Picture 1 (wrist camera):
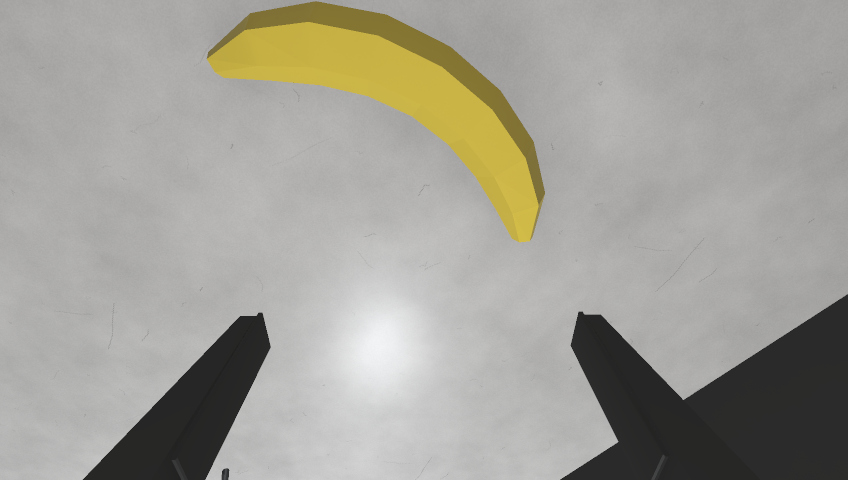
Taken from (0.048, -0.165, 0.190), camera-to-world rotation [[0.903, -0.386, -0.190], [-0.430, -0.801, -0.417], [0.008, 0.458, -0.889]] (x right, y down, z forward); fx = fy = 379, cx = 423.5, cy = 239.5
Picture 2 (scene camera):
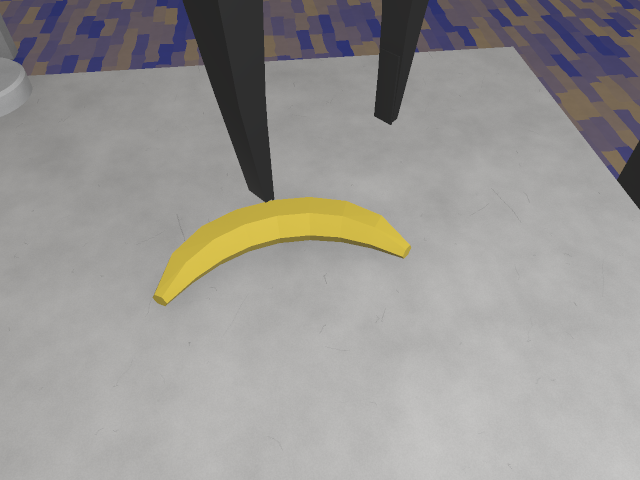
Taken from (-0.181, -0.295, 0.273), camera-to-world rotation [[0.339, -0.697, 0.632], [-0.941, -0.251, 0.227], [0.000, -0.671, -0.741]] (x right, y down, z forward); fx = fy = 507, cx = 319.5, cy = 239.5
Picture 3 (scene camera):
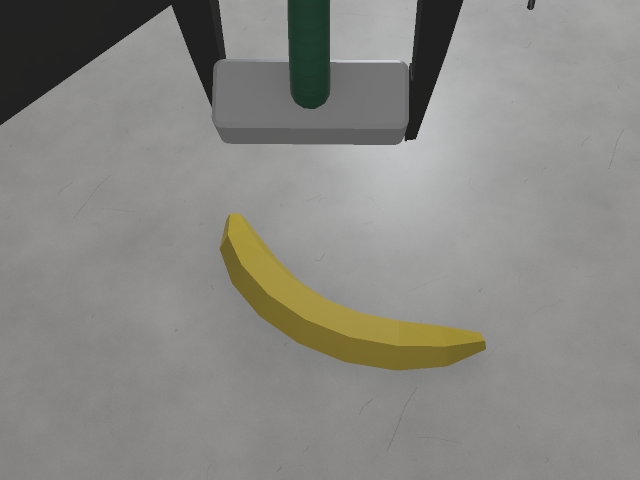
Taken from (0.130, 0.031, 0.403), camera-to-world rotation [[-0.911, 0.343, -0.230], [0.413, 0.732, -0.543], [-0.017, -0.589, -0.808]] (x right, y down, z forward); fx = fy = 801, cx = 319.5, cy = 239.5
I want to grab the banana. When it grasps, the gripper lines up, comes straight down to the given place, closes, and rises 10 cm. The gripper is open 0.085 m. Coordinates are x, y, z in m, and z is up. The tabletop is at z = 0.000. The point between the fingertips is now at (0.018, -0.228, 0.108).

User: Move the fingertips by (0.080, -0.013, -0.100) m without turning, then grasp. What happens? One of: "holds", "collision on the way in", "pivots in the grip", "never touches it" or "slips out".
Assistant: collision on the way in

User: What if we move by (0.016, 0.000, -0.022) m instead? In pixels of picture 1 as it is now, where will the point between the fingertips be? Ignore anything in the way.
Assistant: (465, 267)

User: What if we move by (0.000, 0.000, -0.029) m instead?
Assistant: (420, 272)

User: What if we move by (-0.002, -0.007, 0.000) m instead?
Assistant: (426, 349)

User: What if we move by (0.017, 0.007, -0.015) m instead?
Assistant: (460, 259)

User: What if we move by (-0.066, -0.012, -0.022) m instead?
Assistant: (276, 372)

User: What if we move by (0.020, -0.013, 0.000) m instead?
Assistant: (503, 337)

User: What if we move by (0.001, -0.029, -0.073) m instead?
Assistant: (448, 270)

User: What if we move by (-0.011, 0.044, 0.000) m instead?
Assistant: (298, 212)
